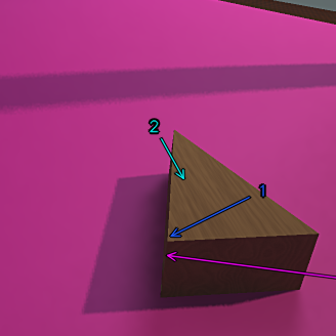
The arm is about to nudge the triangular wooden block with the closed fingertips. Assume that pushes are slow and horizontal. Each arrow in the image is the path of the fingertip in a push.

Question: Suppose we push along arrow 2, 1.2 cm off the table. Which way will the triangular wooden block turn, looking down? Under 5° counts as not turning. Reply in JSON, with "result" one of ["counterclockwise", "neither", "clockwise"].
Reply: {"result": "neither"}

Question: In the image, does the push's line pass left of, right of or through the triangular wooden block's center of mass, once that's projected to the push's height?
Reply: Through it

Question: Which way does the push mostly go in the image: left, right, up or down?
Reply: down

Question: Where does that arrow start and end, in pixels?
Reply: From [161, 138] to [183, 178]
